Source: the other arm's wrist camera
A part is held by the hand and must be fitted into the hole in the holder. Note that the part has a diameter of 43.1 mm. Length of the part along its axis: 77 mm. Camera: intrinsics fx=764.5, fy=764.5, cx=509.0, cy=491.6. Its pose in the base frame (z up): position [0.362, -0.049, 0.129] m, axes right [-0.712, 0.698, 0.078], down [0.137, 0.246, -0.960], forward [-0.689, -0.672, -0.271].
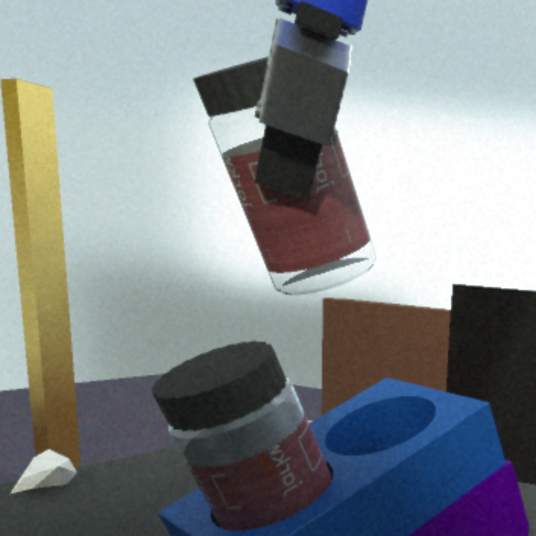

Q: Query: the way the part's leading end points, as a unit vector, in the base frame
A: [-0.42, -0.02, -0.91]
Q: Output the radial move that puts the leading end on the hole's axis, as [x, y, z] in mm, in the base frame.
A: [16.8, 32.4, -7.7]
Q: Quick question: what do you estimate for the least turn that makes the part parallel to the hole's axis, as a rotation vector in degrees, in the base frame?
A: [1, 0, 0]
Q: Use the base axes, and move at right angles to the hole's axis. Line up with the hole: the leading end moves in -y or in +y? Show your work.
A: Move right ≈ -0.6 mm, along [-0.80, 0.48, 0.37]
Move away from the camera ≈ -37.3 mm, along [-0.44, -0.88, 0.20]
y: -0.6 × 0.48 + -37.3 × -0.88 = 32.5 mm
Final answer: +y
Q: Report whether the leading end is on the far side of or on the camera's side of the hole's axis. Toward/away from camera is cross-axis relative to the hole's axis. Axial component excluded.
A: Far side
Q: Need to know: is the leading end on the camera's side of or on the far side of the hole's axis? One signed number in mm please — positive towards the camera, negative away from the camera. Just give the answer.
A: -37.3
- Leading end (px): (327, 275)
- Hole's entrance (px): (380, 424)
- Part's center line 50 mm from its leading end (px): (280, 144)
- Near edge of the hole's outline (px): (389, 448)
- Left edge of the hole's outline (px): (324, 443)
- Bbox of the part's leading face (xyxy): [280, 257, 374, 295]
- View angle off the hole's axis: 65°
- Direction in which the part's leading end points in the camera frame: [0.22, 0.81, 0.55]
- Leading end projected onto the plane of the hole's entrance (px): (369, 390)
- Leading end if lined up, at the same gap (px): (334, 299)
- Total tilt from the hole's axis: 1°
